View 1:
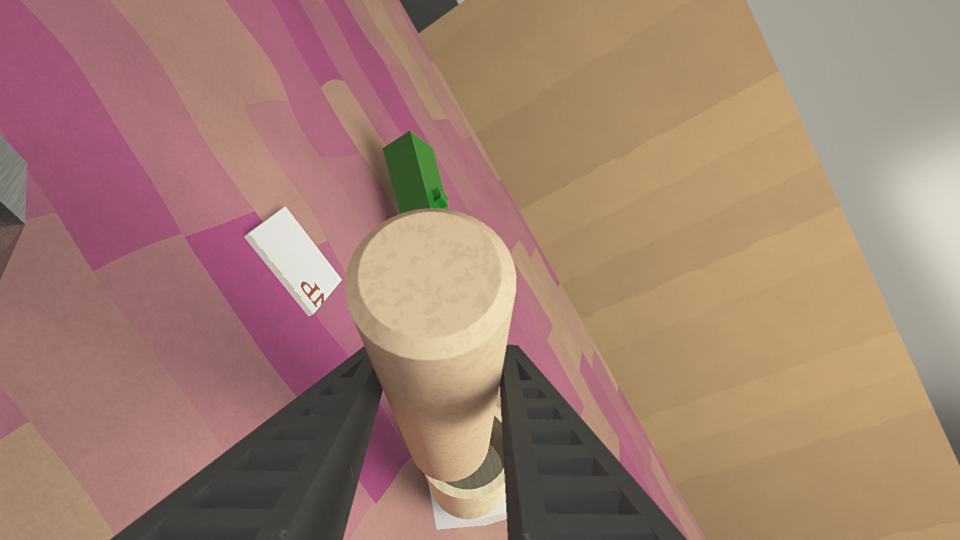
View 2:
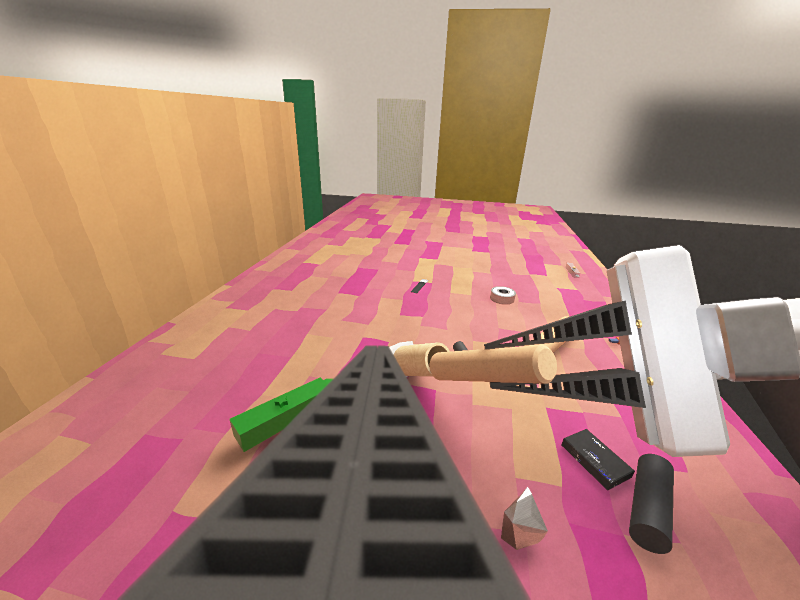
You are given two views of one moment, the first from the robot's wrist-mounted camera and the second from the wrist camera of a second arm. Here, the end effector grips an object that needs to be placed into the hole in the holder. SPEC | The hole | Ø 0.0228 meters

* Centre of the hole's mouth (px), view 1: (468, 446)
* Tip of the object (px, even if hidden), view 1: (449, 440)
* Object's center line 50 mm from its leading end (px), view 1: (443, 386)
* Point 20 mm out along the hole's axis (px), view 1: (467, 428)
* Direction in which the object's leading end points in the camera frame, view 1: [-0.02, 0.48, 0.88]
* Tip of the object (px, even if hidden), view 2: (438, 366)
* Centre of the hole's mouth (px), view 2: (438, 359)
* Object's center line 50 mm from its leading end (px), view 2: (485, 365)
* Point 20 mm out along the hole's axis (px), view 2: (455, 359)
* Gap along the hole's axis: 0.6 mm
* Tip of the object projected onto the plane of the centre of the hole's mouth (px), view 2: (438, 366)
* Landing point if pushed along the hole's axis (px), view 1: (449, 441)
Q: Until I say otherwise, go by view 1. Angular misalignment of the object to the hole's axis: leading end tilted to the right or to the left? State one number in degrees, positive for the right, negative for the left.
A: 0
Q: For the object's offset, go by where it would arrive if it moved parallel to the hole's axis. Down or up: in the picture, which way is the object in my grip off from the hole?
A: up
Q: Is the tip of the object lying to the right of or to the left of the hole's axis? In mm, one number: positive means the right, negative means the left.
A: -5.2
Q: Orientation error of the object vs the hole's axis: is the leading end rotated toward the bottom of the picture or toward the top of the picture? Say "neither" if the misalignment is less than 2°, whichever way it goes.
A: neither
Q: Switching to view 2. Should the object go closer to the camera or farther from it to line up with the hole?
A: Farther
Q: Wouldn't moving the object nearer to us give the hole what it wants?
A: No
